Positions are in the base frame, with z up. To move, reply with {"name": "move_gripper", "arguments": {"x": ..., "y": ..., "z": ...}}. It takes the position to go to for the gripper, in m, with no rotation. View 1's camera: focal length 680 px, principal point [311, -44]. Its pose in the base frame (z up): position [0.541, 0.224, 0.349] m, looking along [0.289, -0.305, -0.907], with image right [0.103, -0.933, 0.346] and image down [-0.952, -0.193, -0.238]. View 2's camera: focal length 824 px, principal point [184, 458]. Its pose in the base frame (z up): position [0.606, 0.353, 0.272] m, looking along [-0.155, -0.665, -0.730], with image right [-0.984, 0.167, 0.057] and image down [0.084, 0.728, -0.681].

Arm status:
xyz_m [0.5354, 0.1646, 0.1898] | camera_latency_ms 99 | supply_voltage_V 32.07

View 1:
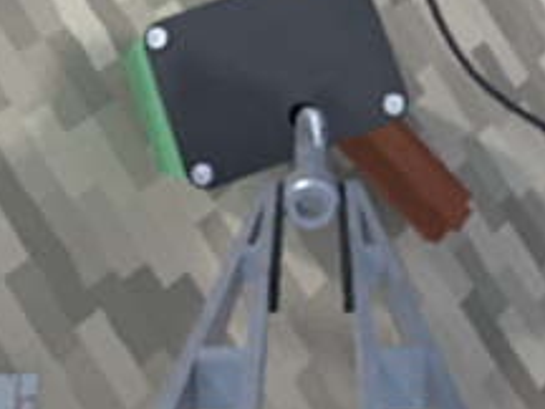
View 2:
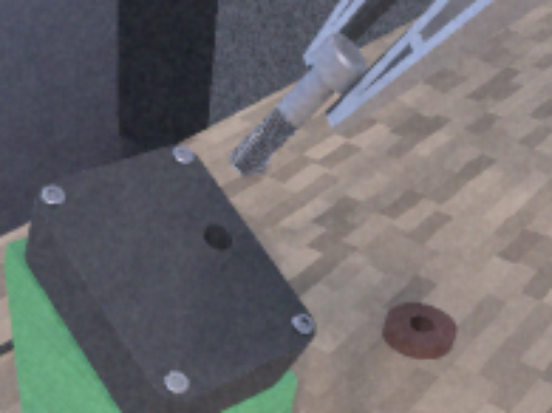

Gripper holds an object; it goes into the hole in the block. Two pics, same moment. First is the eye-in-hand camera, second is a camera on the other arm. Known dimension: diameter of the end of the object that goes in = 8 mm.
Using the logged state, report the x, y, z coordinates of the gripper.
[0.5354, 0.1646, 0.1898]

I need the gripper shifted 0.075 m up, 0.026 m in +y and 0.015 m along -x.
{"name": "move_gripper", "arguments": {"x": 0.5204, "y": 0.1906, "z": 0.2648}}
